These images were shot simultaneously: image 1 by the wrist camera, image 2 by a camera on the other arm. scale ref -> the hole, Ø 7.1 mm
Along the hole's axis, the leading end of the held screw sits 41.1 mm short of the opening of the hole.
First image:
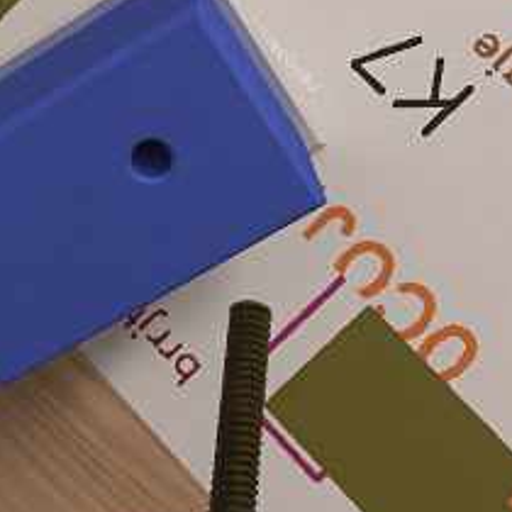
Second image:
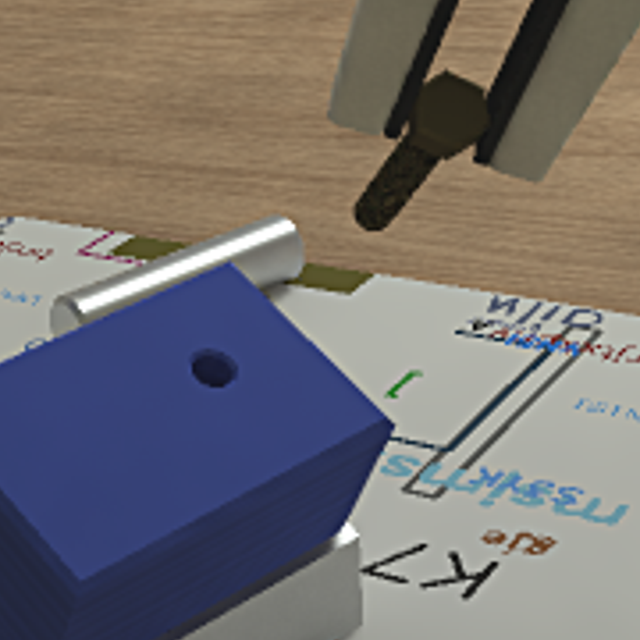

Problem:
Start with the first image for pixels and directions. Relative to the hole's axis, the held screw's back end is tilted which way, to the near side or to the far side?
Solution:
far side

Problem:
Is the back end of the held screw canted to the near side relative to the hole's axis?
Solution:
no

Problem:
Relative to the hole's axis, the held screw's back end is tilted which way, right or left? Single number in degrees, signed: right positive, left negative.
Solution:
-12

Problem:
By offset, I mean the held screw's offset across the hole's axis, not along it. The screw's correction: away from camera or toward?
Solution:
Toward the camera.

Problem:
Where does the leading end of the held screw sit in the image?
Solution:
[251, 310]

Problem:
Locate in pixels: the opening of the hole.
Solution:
[151, 161]

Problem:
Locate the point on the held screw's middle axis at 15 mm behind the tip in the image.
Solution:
[241, 411]

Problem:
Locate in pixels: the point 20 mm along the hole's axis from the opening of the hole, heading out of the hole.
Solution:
[153, 212]

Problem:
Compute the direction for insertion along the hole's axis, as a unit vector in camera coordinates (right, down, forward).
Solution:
[0.00, -0.38, 0.92]

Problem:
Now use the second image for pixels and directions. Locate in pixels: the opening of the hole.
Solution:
[213, 368]

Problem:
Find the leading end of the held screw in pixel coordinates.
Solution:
[372, 213]

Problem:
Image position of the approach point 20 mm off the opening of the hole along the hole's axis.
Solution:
[246, 283]

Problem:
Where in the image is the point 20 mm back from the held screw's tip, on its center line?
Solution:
[405, 169]

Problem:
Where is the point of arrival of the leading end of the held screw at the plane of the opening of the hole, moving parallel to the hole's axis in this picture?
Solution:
[292, 394]

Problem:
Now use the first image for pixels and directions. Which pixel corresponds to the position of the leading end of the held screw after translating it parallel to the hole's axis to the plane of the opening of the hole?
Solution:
[226, 186]
